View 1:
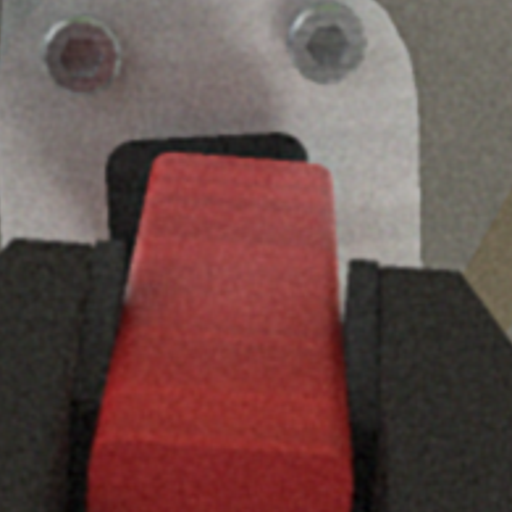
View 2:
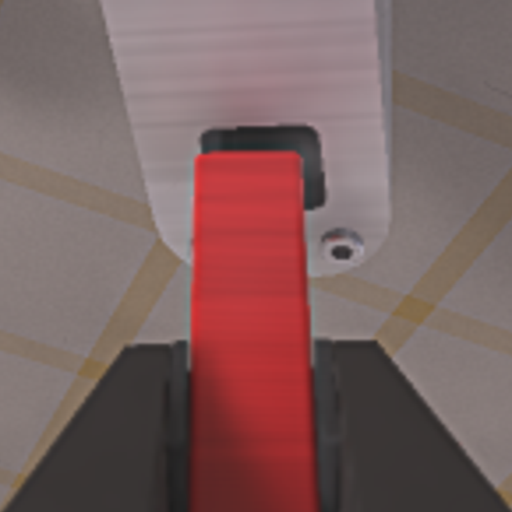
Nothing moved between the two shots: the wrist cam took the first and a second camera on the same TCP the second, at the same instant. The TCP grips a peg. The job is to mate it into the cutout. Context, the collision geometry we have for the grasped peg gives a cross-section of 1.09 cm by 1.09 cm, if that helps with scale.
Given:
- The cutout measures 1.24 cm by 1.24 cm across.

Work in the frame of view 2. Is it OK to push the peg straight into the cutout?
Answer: No. Tilt the peg's tail end 5° to the left, pivoting on its tip. Turn it 6° anticlockwise, as seen from its tail end. Shift the peg 1 mm to the right. Then slide it straight in.

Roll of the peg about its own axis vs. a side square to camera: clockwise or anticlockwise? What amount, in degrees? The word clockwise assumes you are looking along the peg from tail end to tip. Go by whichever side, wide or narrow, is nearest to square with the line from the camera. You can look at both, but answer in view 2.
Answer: 0°

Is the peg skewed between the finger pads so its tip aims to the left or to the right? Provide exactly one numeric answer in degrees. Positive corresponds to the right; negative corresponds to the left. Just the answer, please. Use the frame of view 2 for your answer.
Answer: 0

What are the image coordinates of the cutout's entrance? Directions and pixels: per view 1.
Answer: [210, 236]

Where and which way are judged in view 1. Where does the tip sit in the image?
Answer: [237, 247]

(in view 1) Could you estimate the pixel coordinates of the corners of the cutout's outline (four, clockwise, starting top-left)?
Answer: [103, 141], [308, 130], [314, 328], [114, 339]

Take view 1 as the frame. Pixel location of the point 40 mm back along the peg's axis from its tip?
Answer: [221, 468]

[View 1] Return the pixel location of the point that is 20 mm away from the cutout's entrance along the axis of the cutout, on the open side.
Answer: [231, 327]

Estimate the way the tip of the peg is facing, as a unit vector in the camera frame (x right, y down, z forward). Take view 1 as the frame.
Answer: [0.00, -0.34, 0.94]

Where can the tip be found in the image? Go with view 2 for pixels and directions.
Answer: [248, 191]

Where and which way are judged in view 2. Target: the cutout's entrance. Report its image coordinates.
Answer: [264, 170]

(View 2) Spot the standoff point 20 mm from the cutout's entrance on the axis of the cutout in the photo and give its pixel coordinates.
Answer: [250, 314]

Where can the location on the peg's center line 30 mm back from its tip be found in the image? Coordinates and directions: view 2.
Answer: [252, 424]

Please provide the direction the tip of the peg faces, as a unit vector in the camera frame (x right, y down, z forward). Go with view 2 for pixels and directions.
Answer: [-0.02, -0.72, 0.69]

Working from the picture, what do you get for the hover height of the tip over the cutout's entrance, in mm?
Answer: 3 mm

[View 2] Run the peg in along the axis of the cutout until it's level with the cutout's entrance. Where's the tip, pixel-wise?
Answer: [250, 170]

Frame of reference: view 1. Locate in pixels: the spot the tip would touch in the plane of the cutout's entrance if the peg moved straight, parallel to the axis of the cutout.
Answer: [234, 234]

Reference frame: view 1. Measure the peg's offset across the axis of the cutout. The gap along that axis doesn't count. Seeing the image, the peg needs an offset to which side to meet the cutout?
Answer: The left

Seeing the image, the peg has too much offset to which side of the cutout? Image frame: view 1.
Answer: The right
